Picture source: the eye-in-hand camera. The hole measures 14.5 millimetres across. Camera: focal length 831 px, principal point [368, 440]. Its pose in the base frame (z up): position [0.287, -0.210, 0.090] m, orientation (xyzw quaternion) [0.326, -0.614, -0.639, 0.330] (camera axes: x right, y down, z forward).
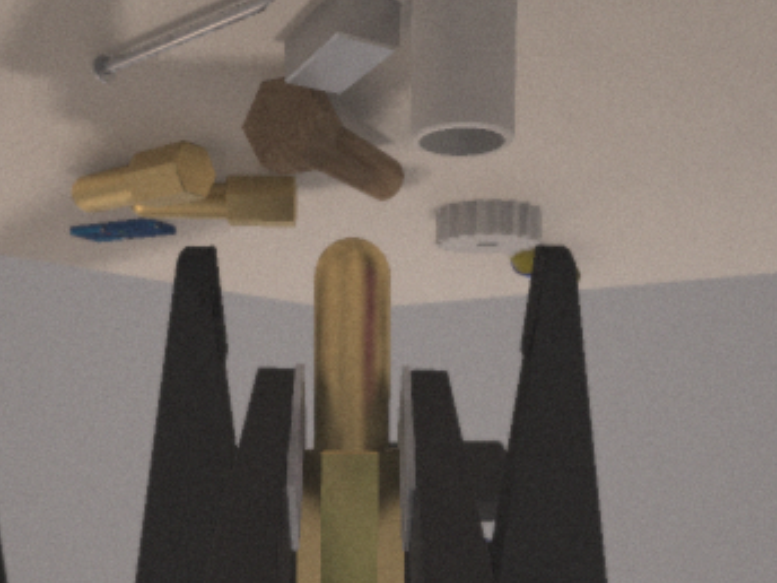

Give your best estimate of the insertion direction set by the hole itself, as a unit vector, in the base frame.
[0.00, 0.00, -1.00]

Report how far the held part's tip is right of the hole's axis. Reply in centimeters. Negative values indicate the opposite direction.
-1.9

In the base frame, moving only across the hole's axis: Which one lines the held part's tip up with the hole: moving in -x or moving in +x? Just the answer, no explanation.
-x

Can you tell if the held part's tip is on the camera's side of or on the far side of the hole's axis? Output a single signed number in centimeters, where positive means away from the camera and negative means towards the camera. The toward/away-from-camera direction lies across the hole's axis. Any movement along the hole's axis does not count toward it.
1.0

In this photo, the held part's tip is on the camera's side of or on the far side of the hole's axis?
Far side

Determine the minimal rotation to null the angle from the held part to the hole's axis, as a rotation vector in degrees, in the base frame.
[0, 0, 0]

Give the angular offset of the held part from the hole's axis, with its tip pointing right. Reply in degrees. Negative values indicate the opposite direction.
-0.3

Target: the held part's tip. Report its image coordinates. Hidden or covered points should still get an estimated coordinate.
[352, 238]

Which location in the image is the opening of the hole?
[461, 142]

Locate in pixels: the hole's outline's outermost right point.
[505, 142]

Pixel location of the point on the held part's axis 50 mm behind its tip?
[351, 512]

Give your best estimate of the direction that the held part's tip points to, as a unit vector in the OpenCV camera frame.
[0.01, -1.00, -0.04]

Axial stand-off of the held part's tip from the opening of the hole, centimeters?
1.4 cm

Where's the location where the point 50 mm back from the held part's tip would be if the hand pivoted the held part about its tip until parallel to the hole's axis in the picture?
[349, 512]

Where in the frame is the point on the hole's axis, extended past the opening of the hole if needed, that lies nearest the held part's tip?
[460, 226]

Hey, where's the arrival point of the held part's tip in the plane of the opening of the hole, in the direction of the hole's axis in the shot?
[353, 161]
